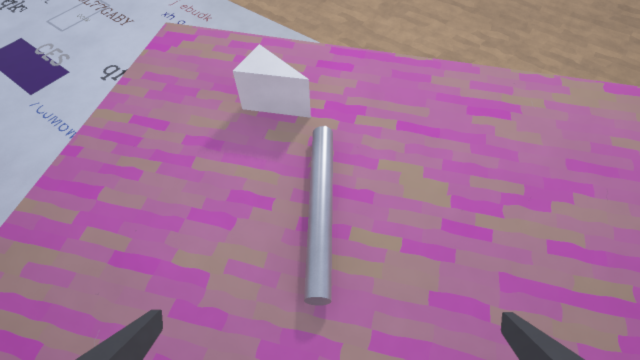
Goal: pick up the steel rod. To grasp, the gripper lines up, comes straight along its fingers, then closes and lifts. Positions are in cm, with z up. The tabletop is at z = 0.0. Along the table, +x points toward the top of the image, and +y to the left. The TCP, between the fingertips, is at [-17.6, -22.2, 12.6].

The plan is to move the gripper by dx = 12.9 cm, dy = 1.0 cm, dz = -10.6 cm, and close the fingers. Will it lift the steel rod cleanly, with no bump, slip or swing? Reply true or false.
false

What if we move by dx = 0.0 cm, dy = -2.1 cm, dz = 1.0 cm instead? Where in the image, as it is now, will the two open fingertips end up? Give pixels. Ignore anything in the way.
[218, 308] and [585, 311]

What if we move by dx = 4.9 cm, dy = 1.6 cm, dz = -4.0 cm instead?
[183, 238] and [409, 239]
